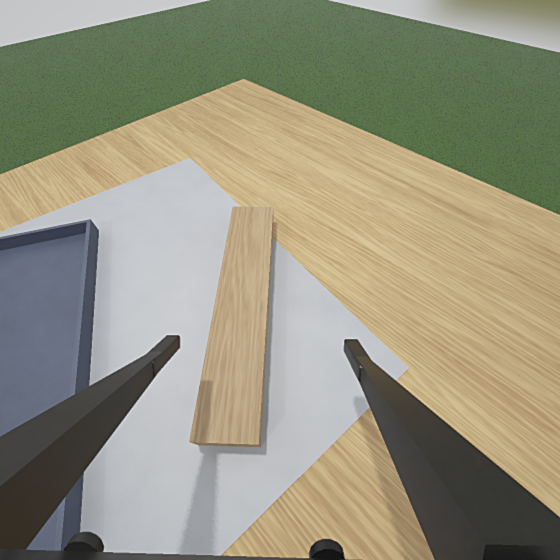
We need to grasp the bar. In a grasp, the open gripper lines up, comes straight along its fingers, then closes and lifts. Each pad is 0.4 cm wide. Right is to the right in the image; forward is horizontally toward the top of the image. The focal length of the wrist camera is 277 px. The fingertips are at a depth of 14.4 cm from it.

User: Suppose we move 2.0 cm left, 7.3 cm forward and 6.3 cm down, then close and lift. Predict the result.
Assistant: It's held firmly, and lifts cleanly.

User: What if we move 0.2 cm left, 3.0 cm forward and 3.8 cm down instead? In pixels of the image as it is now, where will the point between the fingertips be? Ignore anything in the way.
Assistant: (263, 322)

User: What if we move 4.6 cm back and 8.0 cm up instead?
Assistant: (232, 413)

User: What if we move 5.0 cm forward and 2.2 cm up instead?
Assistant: (263, 242)

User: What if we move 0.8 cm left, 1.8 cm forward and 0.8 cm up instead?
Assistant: (247, 305)
